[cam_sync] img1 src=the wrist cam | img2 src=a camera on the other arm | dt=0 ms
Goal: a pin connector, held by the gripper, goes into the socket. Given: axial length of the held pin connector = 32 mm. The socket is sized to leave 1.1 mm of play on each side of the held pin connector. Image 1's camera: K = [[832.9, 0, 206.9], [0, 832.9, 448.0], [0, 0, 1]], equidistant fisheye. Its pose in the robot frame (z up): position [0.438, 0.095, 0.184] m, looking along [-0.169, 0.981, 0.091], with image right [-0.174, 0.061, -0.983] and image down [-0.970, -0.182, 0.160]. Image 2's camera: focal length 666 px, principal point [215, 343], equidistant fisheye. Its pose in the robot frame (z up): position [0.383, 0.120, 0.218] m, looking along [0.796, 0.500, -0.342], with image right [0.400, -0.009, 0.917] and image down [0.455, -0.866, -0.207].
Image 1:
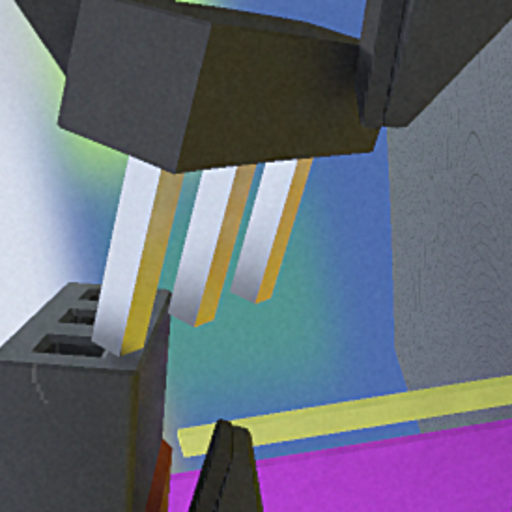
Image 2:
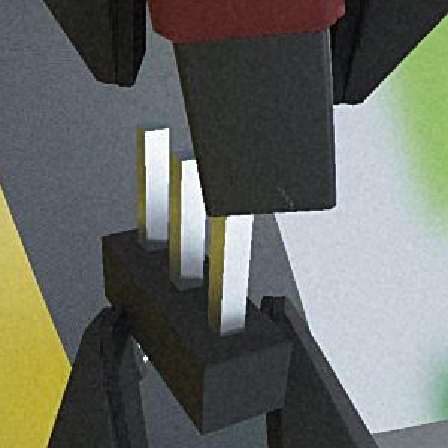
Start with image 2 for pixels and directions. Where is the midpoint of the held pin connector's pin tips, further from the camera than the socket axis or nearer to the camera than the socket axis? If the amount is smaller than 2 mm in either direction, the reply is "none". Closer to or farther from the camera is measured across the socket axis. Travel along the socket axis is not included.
none

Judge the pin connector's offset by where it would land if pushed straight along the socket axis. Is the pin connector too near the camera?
Yes

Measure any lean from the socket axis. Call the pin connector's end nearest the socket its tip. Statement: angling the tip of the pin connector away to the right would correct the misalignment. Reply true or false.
false

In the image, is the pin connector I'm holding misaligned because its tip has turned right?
Yes

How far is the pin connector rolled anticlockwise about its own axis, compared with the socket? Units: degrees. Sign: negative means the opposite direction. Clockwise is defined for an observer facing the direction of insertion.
-32

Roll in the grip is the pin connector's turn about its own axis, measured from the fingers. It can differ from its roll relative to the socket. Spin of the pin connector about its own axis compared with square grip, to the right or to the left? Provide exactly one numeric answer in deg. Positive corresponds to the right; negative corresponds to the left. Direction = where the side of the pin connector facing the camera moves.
+33

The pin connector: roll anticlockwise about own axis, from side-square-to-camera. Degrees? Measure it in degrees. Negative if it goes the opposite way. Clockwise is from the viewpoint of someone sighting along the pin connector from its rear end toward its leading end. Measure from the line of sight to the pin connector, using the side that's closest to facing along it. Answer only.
-26

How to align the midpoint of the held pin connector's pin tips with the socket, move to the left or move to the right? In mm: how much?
Right, 11.0 mm

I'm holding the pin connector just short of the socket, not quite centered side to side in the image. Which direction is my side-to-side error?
Leftward.

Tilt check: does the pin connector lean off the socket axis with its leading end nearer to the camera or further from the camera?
Further

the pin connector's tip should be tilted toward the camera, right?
yes

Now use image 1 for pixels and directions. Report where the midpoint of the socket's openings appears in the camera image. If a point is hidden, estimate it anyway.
[95, 317]

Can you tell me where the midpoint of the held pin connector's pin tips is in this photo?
[190, 316]

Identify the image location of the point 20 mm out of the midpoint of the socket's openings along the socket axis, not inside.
[104, 137]

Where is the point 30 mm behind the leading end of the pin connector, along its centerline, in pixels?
[264, 41]

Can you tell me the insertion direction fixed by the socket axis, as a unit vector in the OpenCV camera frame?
[-0.08, 0.92, 0.38]

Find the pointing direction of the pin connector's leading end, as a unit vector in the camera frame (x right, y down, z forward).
[-0.24, 0.81, 0.54]

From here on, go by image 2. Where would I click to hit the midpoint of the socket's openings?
[269, 126]

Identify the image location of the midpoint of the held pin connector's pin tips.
[188, 154]

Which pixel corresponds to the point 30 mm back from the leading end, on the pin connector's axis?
[185, 336]

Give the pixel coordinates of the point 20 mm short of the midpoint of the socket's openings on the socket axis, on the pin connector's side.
[281, 241]

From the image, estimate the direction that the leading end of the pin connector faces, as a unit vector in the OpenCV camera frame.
[0.04, -0.79, -0.62]

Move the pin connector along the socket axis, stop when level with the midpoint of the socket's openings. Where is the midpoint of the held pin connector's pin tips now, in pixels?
[186, 144]

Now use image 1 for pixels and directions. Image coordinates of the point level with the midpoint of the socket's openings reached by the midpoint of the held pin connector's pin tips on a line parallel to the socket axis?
[189, 331]

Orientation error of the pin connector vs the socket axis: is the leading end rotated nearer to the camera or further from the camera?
Further

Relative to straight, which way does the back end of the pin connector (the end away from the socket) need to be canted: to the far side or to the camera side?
Far side

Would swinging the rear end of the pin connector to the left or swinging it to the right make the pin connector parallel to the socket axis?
Left
